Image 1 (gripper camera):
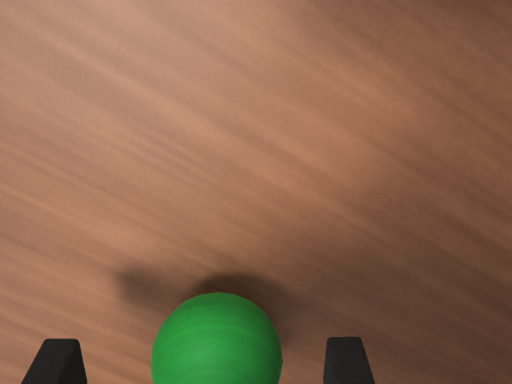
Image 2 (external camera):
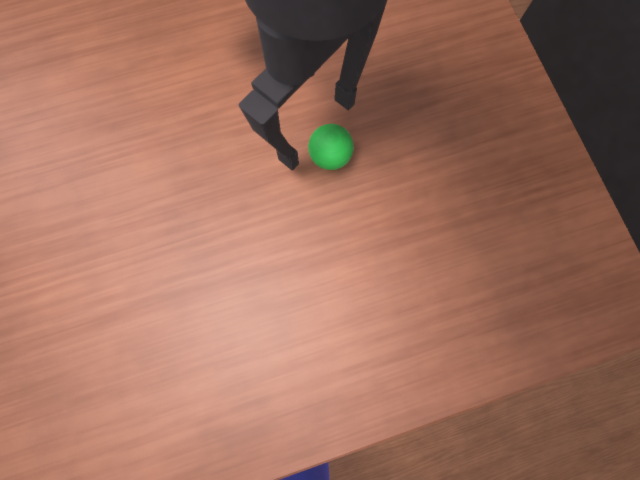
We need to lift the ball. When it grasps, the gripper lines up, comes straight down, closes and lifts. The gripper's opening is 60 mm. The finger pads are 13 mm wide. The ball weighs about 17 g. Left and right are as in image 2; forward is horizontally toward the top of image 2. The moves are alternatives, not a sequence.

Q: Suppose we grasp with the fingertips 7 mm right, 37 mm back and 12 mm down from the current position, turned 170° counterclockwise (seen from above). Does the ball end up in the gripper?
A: No

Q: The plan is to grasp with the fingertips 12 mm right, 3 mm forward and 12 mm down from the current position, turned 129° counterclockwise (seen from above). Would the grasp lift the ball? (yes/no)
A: yes

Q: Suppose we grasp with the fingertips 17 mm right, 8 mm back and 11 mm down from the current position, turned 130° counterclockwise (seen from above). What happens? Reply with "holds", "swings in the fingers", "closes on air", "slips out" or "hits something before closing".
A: holds
